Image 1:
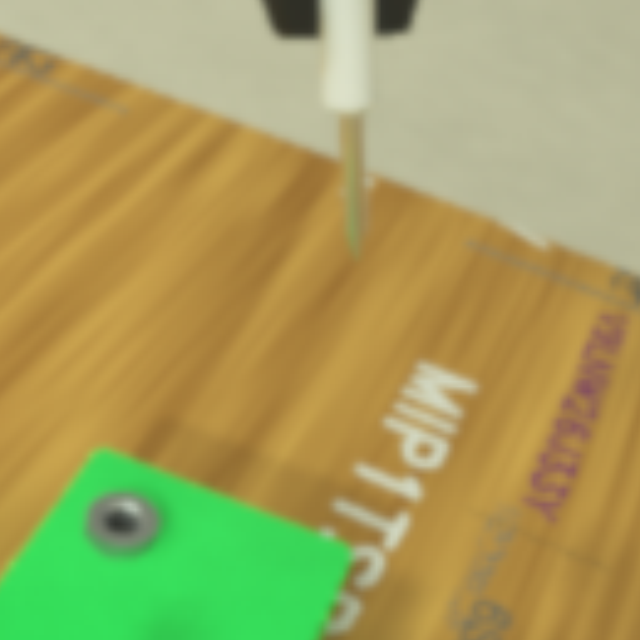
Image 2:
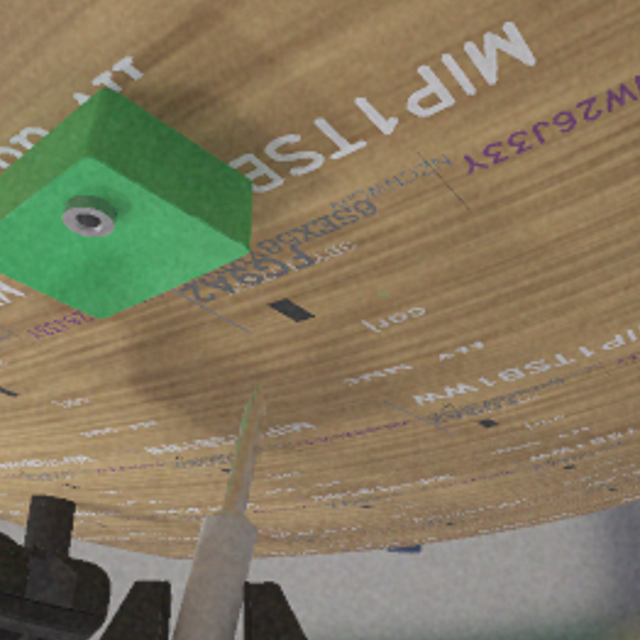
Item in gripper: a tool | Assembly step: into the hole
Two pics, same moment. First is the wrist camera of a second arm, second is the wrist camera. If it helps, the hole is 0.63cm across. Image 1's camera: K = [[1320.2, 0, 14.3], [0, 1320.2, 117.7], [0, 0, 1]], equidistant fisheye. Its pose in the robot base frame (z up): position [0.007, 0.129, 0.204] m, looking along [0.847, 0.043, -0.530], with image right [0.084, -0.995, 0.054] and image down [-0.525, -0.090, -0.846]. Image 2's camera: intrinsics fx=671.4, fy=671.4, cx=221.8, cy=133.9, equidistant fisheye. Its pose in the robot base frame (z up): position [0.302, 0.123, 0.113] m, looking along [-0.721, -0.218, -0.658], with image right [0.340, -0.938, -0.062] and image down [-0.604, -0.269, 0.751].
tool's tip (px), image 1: (356,257)
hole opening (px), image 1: (122,518)
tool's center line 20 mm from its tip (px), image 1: (352,153)
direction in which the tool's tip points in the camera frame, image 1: [0.14, 0.92, 0.37]
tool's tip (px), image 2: (260,383)
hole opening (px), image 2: (88,222)
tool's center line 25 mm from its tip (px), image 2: (235,501)
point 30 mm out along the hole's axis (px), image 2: (65,334)
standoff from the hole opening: 42.5 mm
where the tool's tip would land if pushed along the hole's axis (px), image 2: (266,203)
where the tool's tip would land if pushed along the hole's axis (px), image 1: (310,430)
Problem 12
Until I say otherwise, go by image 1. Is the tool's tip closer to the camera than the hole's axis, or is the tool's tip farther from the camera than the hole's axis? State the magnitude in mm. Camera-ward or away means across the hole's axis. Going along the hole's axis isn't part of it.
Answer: 32.6 mm farther
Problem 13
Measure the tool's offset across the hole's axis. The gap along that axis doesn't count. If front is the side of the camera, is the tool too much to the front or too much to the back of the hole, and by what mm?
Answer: Too much to the back, 32.6 mm.
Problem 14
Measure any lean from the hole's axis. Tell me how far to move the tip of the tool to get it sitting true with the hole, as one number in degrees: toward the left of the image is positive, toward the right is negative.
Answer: 13.5°
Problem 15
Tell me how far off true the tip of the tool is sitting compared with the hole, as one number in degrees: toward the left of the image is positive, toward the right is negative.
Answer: -13.5°
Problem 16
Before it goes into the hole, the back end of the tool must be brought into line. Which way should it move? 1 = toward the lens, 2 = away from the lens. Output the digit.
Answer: 1
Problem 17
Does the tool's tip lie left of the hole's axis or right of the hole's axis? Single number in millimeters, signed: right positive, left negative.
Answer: 30.2
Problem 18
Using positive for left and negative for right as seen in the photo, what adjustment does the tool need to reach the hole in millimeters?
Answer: +30.2 mm
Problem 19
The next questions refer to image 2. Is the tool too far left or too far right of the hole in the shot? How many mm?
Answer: Right, 40.8 mm
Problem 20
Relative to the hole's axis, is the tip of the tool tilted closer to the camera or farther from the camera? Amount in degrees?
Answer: 11.3 degrees farther
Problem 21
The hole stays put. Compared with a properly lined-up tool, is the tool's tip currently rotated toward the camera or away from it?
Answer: The tip is rotated 11.3° away from the camera.
